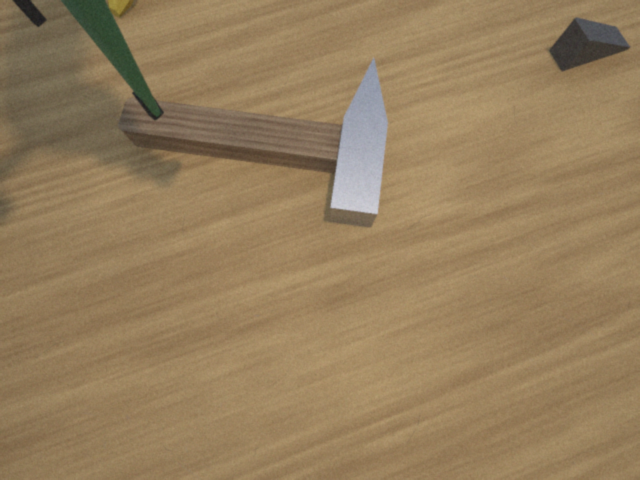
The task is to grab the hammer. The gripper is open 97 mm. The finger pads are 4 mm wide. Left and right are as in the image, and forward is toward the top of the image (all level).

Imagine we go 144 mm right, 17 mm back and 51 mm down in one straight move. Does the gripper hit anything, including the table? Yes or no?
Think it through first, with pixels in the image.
Path of the gripper's tip: [96, 66] to [333, 136]
Height above the table: 71 mm to 20 mm
After 122 mm, a finger hits the hammer at [349, 162].
Answer: Yes
